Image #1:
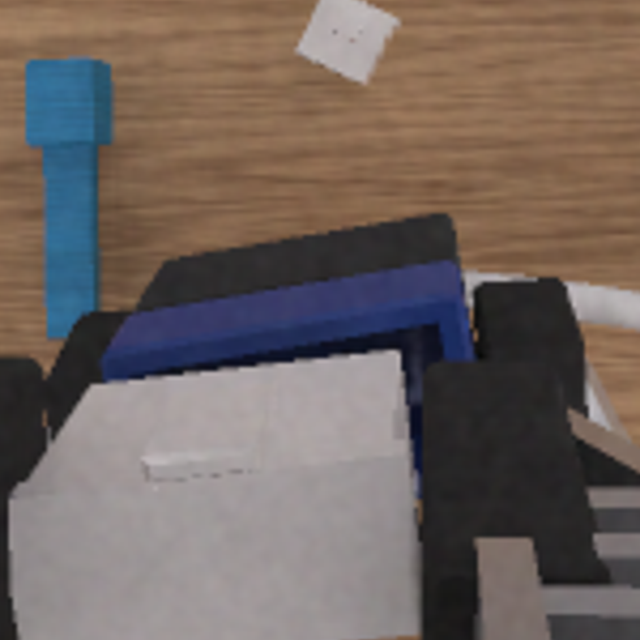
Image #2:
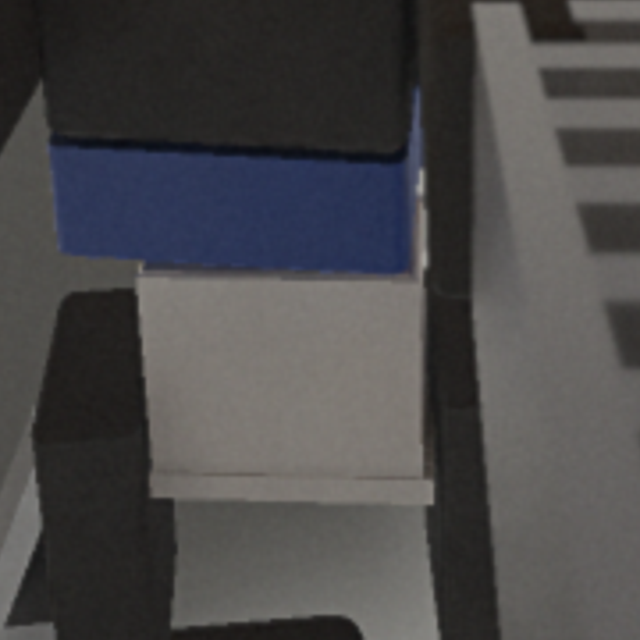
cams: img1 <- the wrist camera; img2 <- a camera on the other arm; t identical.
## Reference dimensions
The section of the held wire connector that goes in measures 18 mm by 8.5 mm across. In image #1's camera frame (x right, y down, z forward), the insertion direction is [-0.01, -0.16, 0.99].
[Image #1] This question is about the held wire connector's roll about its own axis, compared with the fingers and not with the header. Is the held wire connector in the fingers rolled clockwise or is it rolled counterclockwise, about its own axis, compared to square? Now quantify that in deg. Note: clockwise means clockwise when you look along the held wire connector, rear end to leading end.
8 deg counterclockwise

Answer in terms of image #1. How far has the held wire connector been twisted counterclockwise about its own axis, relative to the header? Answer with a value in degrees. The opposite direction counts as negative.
-3

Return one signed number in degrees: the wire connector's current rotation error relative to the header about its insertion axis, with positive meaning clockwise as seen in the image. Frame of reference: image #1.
3
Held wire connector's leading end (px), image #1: [255, 435]
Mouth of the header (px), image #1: [297, 421]
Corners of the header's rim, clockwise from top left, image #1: [128, 374], [438, 322], [464, 468], [159, 519]
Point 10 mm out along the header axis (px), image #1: [284, 485]
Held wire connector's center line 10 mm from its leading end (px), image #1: [234, 502]
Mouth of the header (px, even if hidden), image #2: [249, 203]
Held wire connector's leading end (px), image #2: [285, 230]
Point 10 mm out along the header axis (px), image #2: [254, 329]
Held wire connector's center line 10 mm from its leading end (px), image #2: [291, 354]
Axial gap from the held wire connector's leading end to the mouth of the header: 2 mm
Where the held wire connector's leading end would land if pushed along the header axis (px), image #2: [284, 201]
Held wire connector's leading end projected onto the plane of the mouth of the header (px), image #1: [259, 421]
